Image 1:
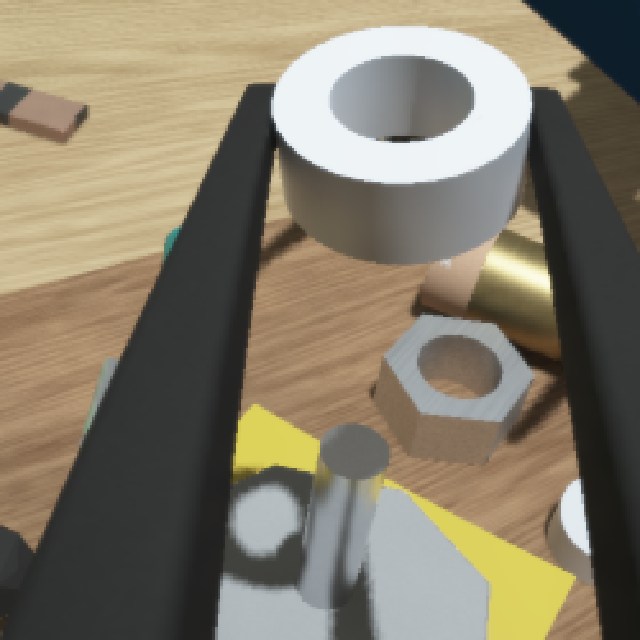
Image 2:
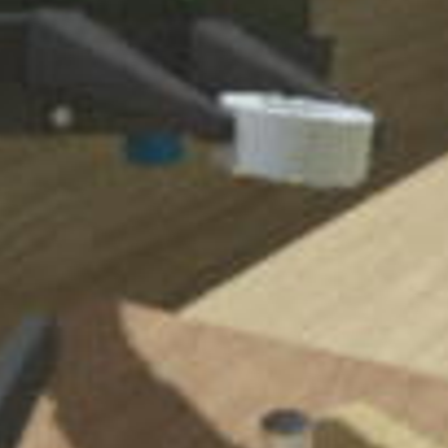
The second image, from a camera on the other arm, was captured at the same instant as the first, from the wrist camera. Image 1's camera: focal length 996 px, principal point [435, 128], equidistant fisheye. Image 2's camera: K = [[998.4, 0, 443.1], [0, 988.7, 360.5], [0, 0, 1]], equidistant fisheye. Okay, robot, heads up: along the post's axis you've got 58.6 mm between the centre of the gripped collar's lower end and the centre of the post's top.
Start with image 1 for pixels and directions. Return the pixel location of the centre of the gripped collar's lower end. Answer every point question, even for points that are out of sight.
[403, 178]

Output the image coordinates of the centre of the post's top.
[354, 451]

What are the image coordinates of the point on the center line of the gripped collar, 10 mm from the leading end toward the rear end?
[402, 115]

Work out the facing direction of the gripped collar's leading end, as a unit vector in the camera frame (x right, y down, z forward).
[0.00, 0.78, 0.62]

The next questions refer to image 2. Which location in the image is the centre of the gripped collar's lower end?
[288, 169]

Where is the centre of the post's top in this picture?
[285, 422]

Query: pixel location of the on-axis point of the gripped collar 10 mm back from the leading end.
[295, 120]

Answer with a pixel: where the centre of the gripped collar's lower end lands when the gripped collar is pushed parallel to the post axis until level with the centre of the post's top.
[289, 416]

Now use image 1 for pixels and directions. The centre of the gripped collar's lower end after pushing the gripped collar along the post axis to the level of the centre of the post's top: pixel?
[343, 457]

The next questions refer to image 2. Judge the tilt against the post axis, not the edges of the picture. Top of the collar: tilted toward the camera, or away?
Away

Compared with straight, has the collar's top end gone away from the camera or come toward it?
Away

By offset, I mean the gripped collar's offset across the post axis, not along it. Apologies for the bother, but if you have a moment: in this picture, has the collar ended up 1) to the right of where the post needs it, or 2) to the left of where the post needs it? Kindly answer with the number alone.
1

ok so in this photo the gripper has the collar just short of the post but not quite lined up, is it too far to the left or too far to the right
too far to the right

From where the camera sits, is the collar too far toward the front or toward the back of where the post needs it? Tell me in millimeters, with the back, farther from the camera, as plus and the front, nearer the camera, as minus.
+2.3 mm

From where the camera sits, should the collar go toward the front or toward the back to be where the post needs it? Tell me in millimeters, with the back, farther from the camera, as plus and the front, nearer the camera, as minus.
-2.3 mm

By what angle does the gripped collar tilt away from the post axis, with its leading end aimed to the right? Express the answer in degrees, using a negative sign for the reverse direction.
-7

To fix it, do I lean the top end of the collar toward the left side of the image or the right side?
Left side
